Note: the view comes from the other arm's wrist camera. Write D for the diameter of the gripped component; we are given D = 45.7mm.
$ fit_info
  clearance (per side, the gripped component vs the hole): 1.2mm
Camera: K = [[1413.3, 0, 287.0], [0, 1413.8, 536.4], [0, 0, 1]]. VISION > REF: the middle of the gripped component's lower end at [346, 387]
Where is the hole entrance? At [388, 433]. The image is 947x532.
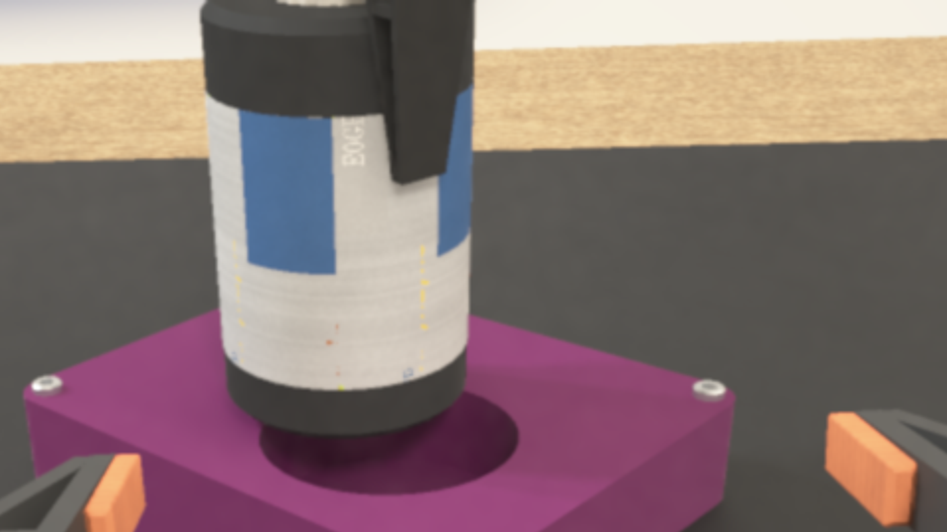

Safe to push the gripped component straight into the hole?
Not yet. Shift the gripped component 7.8 mm right and 12.5 mm towards the camera. Then guide it straight in.
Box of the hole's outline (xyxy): [260, 380, 519, 495]
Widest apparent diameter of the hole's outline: 259 px
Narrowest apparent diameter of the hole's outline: 114 px
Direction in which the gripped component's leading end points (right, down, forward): [0.04, 0.85, 0.53]
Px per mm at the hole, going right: 5.4
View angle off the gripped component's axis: 64 degrees
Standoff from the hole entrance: 3.9 mm
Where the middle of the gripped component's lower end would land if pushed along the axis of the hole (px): [346, 406]
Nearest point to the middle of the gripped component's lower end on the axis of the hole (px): [388, 414]
